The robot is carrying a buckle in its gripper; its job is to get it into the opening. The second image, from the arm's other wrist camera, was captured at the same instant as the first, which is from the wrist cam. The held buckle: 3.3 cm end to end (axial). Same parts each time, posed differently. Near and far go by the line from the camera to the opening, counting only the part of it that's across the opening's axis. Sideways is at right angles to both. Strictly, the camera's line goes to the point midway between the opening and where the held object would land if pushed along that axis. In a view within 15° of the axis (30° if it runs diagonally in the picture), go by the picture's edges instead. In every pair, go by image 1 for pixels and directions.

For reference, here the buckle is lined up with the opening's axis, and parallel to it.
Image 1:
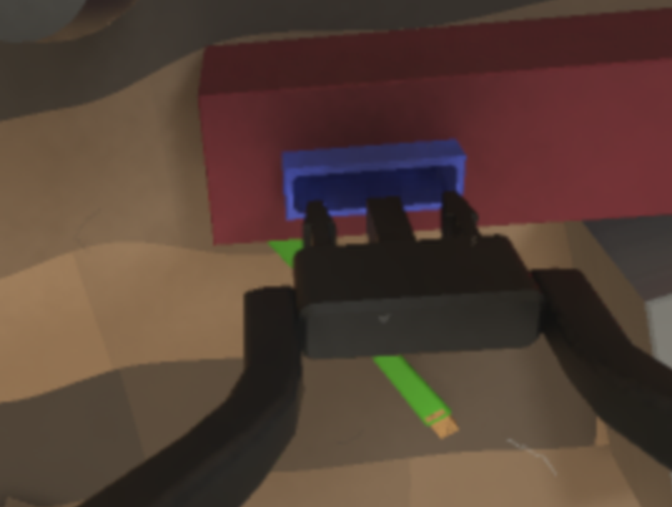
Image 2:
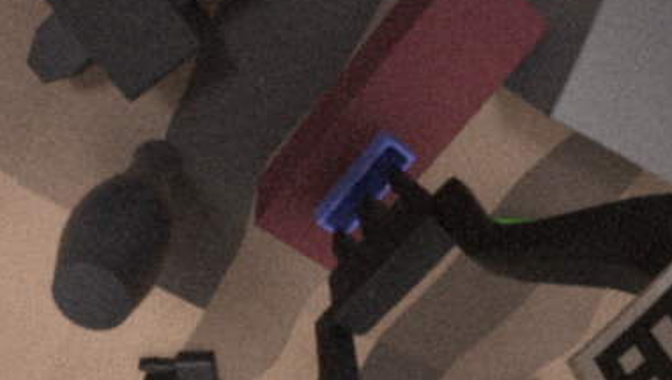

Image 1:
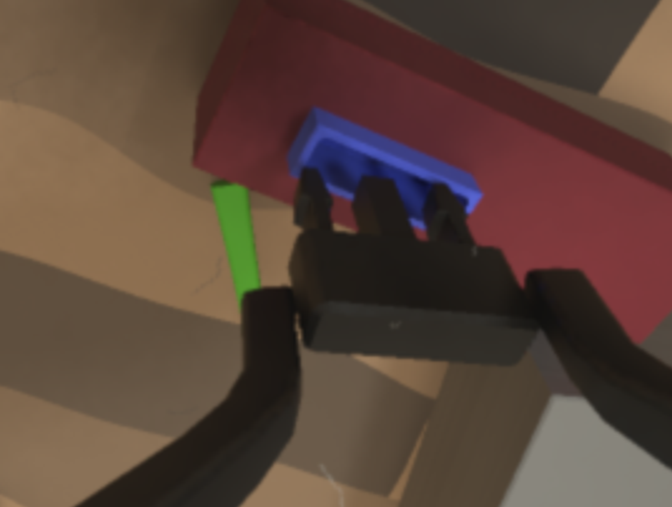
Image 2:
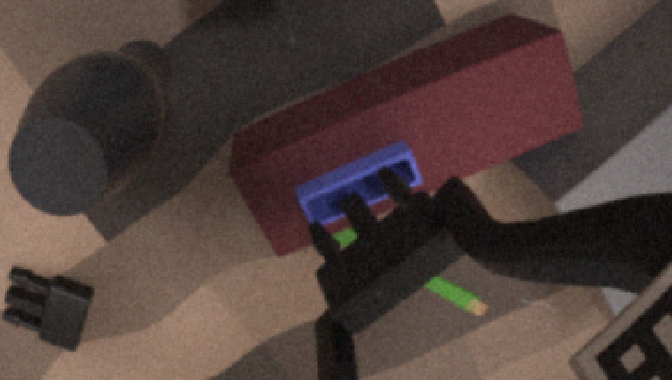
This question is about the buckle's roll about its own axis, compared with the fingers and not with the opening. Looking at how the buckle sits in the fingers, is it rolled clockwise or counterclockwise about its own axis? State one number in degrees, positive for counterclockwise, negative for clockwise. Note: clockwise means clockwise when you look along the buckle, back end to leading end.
-15
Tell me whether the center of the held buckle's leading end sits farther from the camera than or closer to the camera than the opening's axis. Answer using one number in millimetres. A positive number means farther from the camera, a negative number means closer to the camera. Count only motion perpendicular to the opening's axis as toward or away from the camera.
-2
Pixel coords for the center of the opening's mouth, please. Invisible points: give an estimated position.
(387, 186)
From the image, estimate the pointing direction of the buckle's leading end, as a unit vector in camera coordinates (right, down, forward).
[-0.07, -0.68, 0.73]

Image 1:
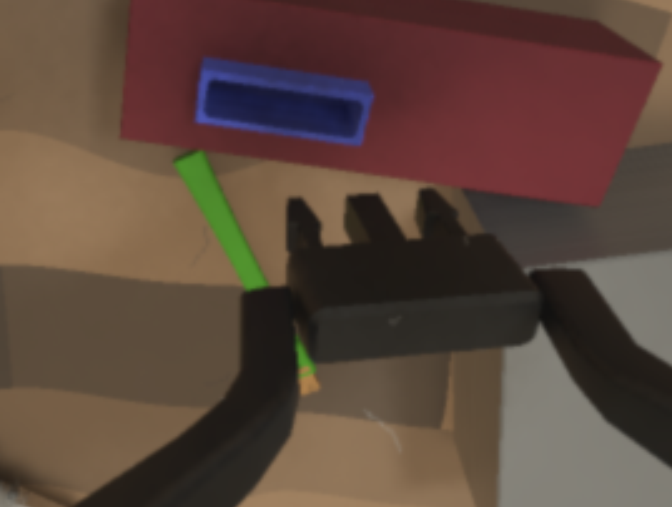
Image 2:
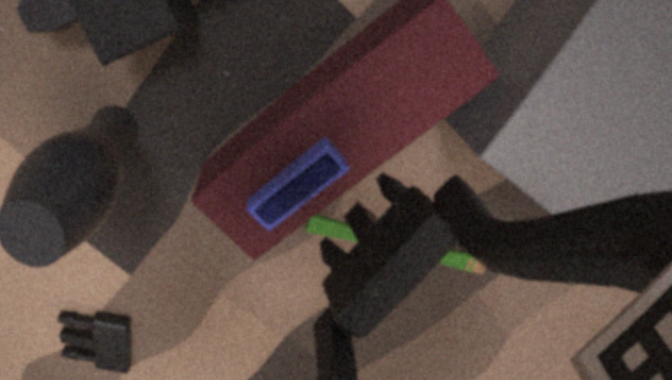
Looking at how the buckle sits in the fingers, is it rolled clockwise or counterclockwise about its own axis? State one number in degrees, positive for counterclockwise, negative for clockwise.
-4
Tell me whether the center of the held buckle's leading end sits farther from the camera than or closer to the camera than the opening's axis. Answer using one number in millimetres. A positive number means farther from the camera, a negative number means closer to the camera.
12
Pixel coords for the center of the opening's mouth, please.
(283, 109)
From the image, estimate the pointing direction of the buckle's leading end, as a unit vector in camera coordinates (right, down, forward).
[-0.13, -0.56, 0.82]

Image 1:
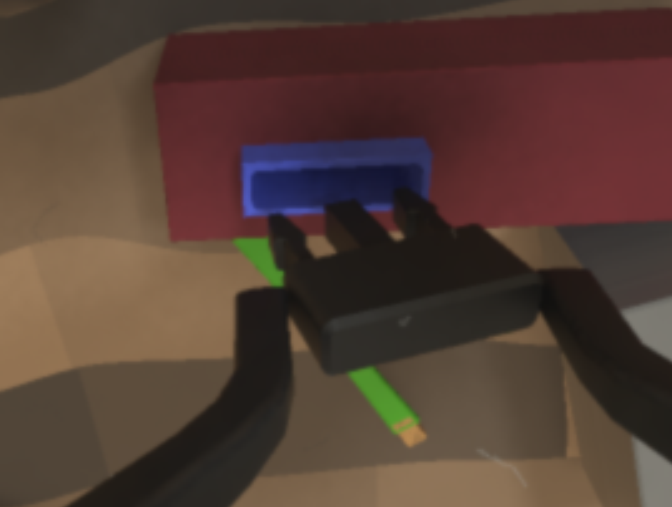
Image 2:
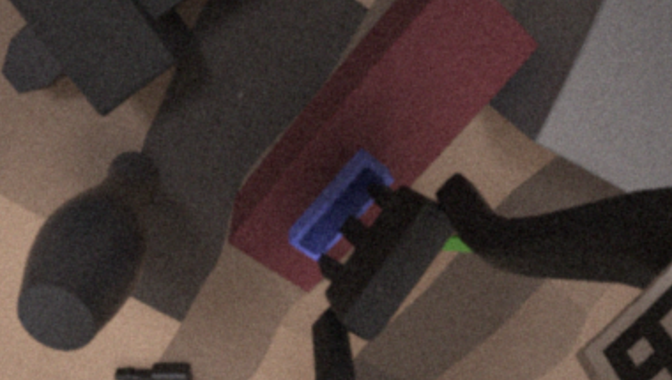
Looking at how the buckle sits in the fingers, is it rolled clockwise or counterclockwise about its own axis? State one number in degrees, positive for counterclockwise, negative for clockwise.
0
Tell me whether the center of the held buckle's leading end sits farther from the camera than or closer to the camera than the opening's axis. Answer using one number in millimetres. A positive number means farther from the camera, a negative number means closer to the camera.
3
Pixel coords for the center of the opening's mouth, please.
(336, 187)
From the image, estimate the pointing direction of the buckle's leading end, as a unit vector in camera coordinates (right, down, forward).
[-0.26, -0.51, 0.82]

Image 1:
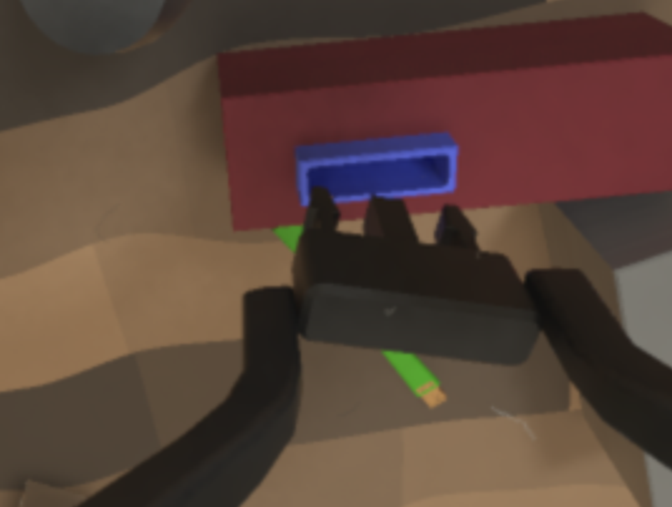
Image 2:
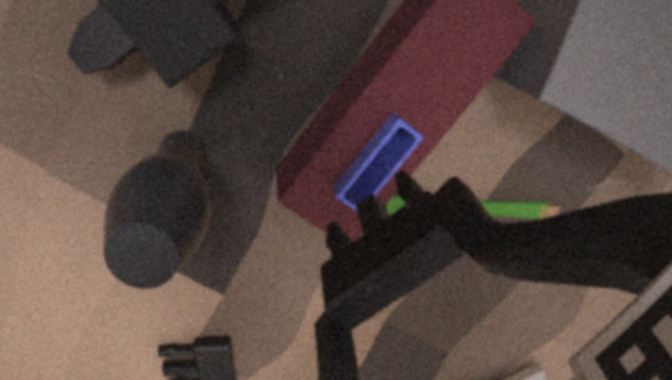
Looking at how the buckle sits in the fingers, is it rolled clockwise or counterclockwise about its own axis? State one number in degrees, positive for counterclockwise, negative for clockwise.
-13
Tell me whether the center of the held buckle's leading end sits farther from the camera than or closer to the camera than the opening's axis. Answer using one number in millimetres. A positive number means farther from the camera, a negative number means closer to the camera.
-8
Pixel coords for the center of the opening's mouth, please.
(378, 177)
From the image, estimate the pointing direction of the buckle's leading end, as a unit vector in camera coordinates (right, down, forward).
[0.01, -0.54, 0.84]
